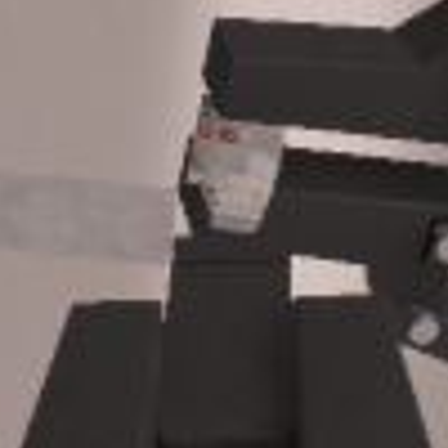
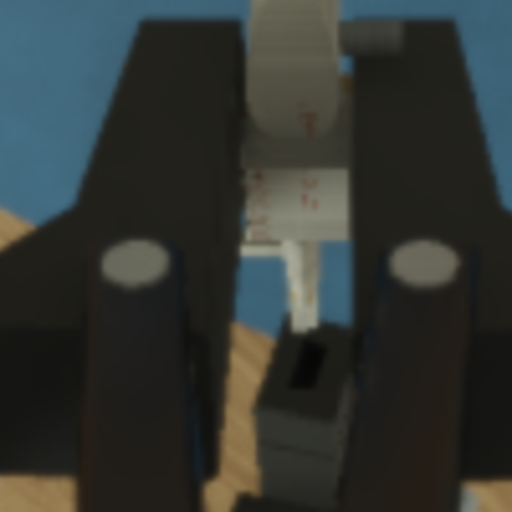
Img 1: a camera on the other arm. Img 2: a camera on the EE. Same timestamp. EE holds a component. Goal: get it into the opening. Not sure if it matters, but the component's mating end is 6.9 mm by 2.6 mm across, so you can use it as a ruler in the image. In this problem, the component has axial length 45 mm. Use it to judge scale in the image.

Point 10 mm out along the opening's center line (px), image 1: (234, 225)
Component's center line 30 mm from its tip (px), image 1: (236, 126)
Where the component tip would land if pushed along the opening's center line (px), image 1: (232, 264)
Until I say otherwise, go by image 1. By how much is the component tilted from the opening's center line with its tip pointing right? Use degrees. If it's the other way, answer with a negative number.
-0.1
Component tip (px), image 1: (233, 223)
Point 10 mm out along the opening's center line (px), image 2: (306, 312)
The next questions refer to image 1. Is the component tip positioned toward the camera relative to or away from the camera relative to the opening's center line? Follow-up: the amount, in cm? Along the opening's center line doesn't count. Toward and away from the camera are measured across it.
Toward, 0.01 cm
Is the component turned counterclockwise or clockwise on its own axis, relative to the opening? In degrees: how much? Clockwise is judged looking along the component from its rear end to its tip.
Counterclockwise, 14.1 deg
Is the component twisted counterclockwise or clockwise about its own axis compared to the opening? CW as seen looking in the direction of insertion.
Counterclockwise
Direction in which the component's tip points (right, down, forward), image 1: [0.01, 0.44, -0.90]
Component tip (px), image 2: (305, 308)
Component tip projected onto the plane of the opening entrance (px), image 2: (307, 365)
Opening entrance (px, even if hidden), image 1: (233, 265)
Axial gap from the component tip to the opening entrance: 1.05 cm
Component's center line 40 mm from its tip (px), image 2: (293, 26)
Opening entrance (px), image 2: (308, 365)
